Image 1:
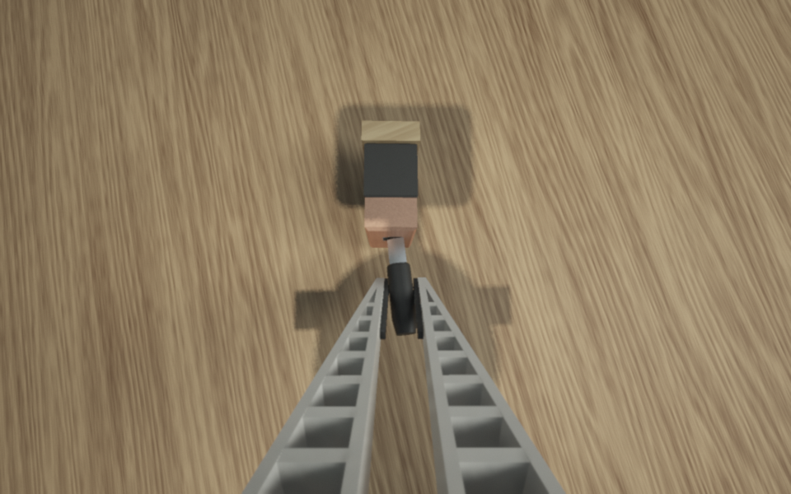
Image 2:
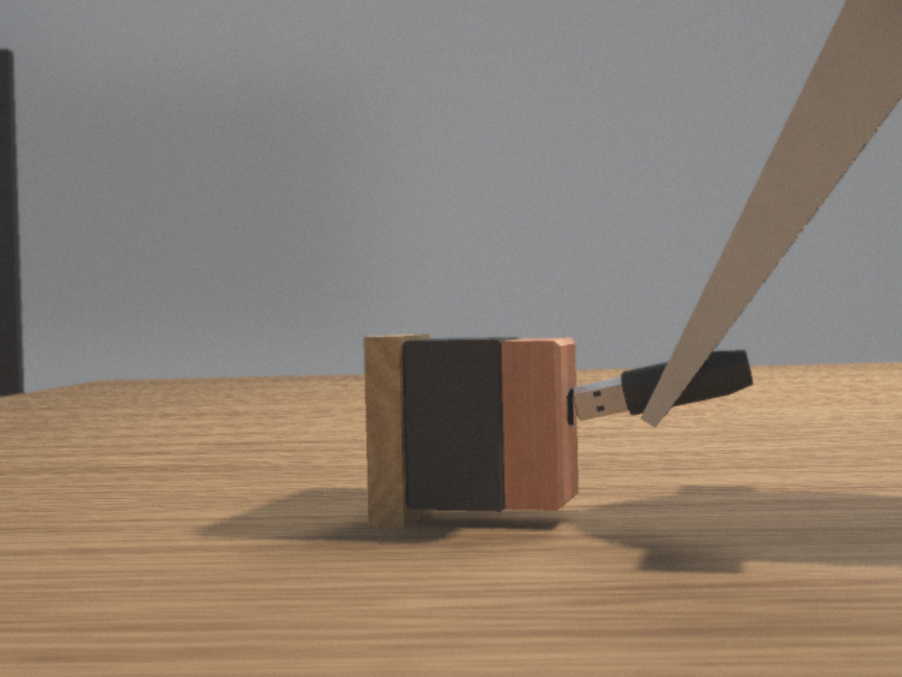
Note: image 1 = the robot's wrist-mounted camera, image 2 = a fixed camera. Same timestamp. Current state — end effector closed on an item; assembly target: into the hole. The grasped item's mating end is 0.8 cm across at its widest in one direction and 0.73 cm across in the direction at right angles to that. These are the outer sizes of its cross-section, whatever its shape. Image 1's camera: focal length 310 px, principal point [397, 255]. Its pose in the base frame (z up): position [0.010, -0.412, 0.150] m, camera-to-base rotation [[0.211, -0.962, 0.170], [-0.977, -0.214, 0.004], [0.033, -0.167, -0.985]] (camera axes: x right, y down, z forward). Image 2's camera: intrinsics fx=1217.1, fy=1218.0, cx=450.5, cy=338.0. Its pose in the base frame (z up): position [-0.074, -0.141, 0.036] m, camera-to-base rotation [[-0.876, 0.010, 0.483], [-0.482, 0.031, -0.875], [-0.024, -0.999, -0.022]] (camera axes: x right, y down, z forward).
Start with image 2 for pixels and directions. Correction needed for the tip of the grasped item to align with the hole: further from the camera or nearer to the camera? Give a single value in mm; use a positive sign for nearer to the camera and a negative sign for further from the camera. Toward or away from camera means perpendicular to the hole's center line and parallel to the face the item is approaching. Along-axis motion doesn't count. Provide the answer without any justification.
1.5
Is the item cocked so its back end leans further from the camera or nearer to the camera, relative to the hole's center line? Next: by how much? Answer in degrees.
5° further
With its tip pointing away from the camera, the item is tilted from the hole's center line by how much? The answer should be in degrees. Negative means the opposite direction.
-5
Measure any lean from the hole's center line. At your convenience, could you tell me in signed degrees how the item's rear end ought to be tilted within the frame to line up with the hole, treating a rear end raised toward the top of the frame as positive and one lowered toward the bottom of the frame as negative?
-12°
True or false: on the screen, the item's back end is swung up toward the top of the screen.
True
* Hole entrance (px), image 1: [392, 239]
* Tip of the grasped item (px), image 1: [395, 241]
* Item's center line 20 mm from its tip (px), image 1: [400, 283]
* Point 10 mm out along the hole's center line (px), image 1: [392, 260]
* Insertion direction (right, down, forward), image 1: [-0.01, -0.99, 0.17]
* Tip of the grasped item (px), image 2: [576, 404]
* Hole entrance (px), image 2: [570, 408]
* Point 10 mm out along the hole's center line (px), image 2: [612, 408]
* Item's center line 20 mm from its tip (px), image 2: [659, 386]
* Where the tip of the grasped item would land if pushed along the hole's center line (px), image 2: [571, 404]
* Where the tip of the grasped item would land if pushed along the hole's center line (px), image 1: [395, 238]
